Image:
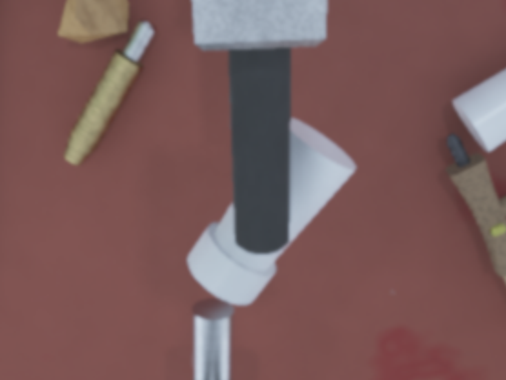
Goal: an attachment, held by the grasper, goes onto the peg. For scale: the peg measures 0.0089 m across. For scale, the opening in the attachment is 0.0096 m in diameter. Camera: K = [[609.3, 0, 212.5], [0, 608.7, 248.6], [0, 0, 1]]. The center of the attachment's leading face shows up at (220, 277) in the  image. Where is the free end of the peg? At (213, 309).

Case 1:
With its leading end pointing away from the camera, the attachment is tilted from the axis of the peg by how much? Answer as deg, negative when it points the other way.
2
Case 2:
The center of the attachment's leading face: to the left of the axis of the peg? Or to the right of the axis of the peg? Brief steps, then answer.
Leading end at (220, 277), peg at (213, 309)
Gap along the axis ≈ 6.5 mm
Pushed straight on, it lands at (220, 304)
Its miss has a component of 7.3 px to the right
Scale that way ≈ 4.74 px/mm
Offset = 7.3 / 4.74 = 1.5 mm
So: right
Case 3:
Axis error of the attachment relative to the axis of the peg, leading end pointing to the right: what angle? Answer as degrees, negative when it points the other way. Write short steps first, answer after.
Leading end at (220, 277)
30 mm back along its center line: (305, 161)
If it were straight, that would be at (222, 136)
The difference has a component of 83.6 px to the right
At about 5.36 px/mm, that's 83.6 / 5.36 = 15.6 mm
Its back end leans asin(15.6 / 30) = 31° that way, so its leading end points to the left
So: -31
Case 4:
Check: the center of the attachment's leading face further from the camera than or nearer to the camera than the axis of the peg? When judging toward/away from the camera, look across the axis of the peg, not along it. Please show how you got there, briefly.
Leading end at (220, 277), peg at (213, 309)
Gap along the axis ≈ 6.5 mm
Pushed straight on, it lands at (220, 304)
Its miss has a component of 4.4 px further from the camera
Scale that way ≈ 2.49 px/mm
Offset = 4.4 / 2.49 = 1.8 mm
So: further
